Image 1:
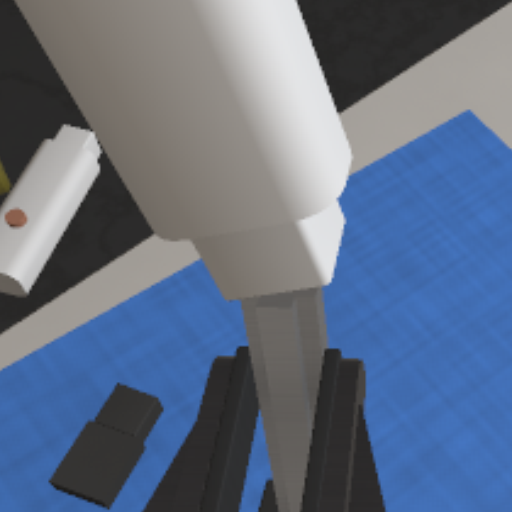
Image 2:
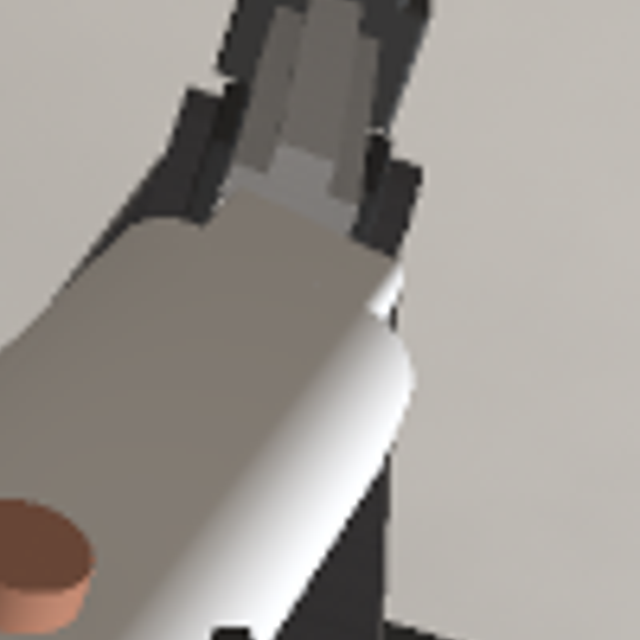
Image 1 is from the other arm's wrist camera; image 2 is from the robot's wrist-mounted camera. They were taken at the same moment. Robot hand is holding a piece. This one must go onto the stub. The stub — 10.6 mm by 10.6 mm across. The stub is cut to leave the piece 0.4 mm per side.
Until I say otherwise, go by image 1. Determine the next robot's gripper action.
Swing the piece's back end 14.8° to the right and 2.9° away from the viewer, pivoting on its leading end. Shift the piece 1.3 mm to the left and 4.6 mm away from the viewer. Then slide it straight on.

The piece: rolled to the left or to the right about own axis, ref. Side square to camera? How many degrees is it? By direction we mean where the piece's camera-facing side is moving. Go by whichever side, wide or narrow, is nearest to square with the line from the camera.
25.5° left

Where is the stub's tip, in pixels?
(280, 286)

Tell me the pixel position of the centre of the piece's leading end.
(287, 259)

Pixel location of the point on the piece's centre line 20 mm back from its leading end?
(224, 127)

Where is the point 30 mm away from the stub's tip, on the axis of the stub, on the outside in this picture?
(251, 79)

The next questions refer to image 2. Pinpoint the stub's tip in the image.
(287, 212)

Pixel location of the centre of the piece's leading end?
(294, 301)

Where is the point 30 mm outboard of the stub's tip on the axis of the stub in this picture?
(255, 367)

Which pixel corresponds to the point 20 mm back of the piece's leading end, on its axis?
(203, 414)

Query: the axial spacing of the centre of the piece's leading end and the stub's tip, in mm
7.2

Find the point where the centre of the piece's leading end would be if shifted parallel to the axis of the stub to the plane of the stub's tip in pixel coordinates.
(300, 267)

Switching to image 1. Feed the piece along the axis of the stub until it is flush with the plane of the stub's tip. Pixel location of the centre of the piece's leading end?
(293, 303)

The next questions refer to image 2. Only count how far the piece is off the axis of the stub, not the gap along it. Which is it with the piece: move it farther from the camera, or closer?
Move it closer to the camera, 4.4 mm.

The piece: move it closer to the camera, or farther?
Closer
